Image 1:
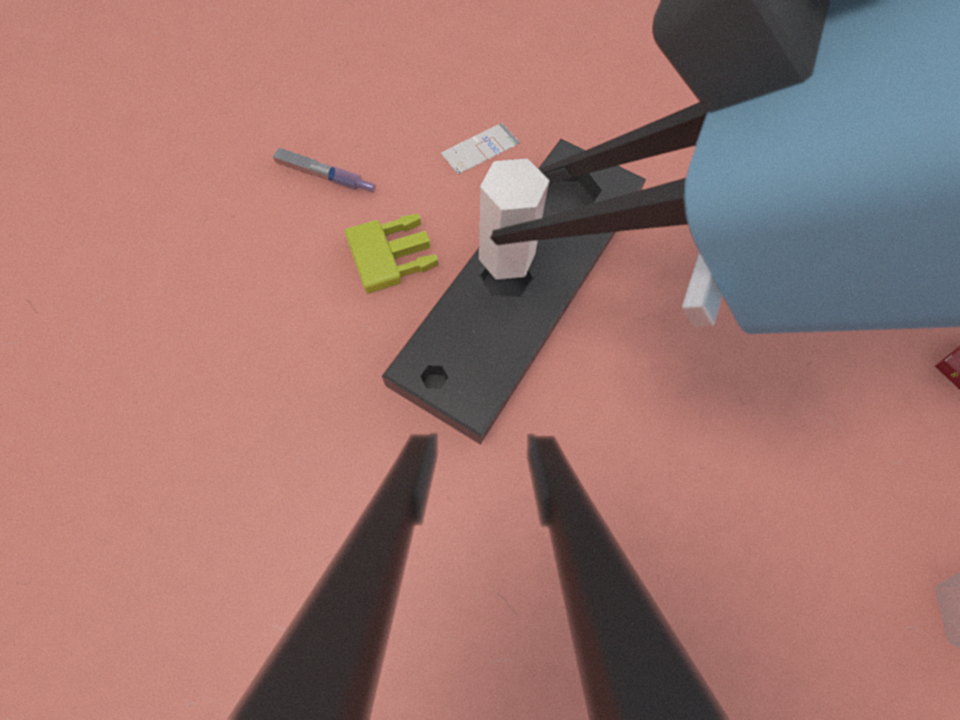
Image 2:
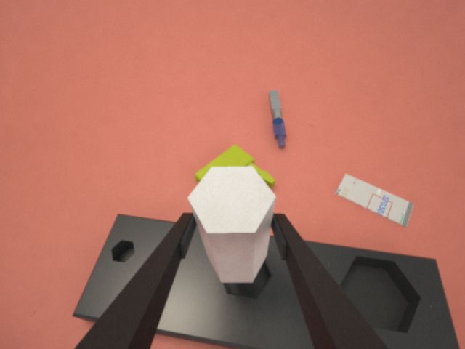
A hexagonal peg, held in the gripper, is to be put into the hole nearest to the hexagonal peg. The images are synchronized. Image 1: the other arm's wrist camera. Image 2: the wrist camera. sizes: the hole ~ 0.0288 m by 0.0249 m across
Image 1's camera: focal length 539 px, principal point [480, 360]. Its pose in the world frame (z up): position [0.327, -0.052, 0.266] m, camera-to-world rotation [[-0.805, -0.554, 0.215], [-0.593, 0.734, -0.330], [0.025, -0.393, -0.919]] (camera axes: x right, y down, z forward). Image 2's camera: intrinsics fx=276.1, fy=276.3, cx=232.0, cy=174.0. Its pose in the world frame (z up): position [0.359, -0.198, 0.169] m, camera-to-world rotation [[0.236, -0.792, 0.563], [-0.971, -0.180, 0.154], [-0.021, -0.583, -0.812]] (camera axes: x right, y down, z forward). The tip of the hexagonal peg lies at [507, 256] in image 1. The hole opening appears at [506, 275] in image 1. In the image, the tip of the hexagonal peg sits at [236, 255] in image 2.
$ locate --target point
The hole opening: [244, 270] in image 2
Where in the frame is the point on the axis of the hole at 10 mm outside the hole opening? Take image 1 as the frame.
[508, 264]
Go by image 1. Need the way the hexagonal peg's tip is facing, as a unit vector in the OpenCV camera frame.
[-0.01, 0.37, 0.93]
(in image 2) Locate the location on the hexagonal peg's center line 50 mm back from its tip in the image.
[232, 203]
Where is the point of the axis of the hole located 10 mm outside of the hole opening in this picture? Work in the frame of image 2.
[245, 264]
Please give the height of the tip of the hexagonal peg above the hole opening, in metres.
0.023 m
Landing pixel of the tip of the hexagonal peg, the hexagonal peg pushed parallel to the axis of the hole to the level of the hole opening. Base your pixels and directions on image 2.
[237, 270]
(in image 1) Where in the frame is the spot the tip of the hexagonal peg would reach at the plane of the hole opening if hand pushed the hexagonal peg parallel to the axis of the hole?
[504, 281]
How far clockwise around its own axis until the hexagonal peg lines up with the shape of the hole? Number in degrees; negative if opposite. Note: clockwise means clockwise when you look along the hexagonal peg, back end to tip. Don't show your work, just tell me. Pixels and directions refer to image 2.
9
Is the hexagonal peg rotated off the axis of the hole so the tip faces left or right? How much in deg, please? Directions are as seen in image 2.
Right, 1°
